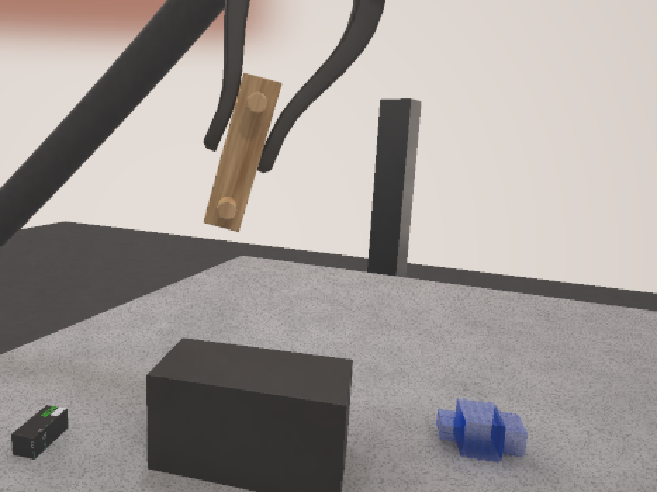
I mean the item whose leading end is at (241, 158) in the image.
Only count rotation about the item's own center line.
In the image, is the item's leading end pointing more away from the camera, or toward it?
toward
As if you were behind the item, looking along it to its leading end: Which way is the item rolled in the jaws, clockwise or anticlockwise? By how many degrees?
clockwise, 8°
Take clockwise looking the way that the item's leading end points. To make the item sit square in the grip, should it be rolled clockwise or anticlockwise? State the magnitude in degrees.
anticlockwise, 8°
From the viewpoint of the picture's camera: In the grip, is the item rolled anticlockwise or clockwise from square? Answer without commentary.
anticlockwise
